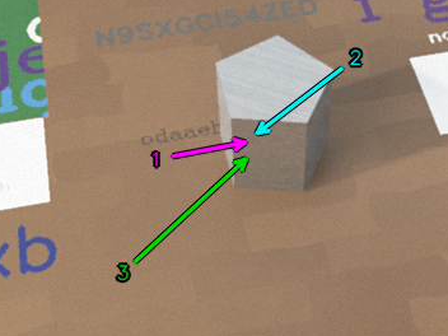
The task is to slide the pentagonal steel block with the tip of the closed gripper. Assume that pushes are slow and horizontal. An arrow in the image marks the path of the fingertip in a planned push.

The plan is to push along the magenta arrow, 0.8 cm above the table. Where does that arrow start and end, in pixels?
From (173, 156) to (244, 142)

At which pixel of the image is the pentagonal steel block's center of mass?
(272, 118)

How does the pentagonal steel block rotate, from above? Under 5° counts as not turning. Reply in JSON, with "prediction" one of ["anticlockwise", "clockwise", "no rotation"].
{"prediction": "no rotation"}
